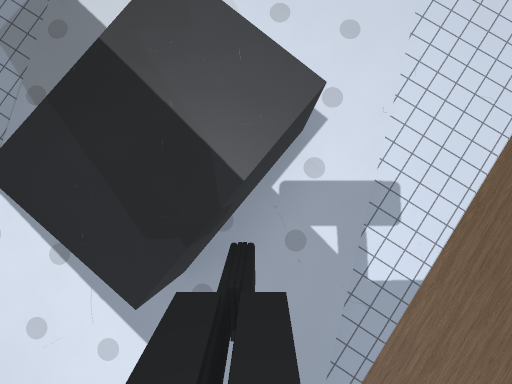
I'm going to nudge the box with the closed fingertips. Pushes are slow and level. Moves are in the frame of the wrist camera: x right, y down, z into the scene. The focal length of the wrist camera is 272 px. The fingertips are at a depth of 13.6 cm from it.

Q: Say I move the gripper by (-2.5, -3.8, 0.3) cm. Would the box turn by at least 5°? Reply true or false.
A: false

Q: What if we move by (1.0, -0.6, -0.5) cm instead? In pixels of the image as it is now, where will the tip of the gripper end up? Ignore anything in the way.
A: (262, 252)

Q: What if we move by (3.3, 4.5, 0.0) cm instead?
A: (309, 351)

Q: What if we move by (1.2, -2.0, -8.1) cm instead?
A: (282, 266)

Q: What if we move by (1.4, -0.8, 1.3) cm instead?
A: (269, 242)
